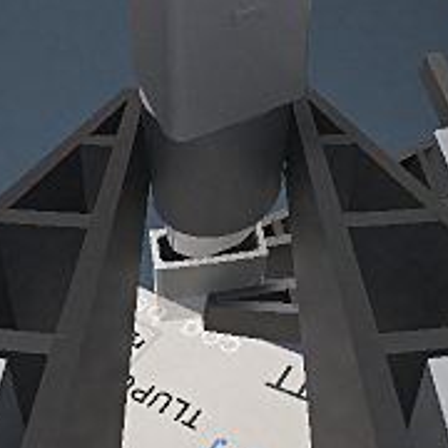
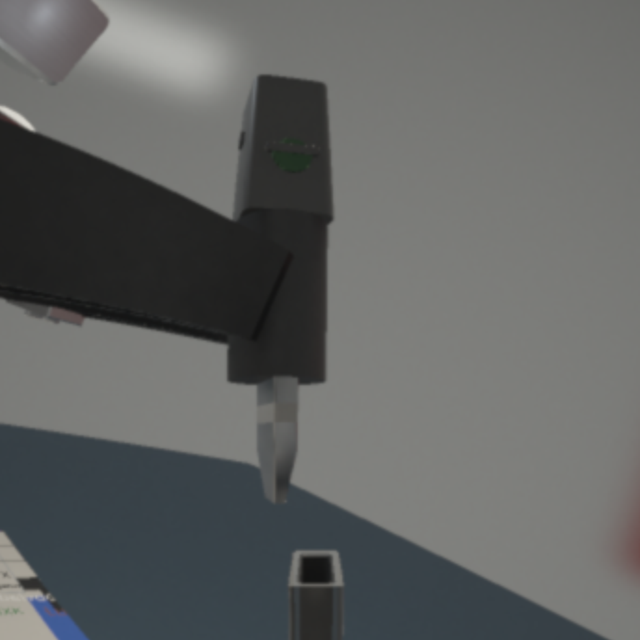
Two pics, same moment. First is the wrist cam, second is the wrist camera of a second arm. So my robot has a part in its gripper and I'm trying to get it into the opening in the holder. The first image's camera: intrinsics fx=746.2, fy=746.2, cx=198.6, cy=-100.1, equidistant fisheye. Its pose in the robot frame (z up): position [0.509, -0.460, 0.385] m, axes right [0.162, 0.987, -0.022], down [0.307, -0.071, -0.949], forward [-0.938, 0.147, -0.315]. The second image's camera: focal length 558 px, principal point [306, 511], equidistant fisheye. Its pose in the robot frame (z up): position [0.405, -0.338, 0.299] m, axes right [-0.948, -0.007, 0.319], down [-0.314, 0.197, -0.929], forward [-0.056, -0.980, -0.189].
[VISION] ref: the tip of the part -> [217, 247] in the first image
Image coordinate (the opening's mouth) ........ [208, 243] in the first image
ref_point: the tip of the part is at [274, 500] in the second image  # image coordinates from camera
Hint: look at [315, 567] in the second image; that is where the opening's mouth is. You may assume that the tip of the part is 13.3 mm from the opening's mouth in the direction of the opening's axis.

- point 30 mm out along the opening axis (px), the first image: [212, 170]
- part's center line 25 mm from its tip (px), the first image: [217, 180]
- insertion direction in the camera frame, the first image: [-0.01, 0.80, 0.61]
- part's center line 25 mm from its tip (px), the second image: [276, 367]
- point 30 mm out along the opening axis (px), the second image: [315, 411]
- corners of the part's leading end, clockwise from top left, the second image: [265, 497], [275, 496], [285, 503], [274, 503]
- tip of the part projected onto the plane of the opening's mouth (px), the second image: [276, 567]
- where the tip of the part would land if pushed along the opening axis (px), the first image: [215, 274]
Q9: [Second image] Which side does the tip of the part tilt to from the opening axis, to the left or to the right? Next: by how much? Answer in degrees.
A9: 1 degree left
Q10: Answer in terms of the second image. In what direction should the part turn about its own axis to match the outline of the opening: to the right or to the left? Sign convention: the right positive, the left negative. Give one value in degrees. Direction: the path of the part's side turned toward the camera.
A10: -15
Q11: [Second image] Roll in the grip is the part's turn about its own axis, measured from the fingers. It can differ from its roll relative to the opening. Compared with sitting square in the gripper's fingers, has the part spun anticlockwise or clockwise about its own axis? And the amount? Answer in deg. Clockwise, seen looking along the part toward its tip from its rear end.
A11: 25 degrees anticlockwise
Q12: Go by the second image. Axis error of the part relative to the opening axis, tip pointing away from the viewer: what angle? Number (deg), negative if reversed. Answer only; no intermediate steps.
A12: -2
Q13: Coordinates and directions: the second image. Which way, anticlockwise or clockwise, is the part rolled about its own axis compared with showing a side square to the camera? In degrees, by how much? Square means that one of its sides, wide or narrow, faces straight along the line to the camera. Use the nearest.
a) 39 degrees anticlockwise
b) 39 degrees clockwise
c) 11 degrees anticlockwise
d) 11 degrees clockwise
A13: c
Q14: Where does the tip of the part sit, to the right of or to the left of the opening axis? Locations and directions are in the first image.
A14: right
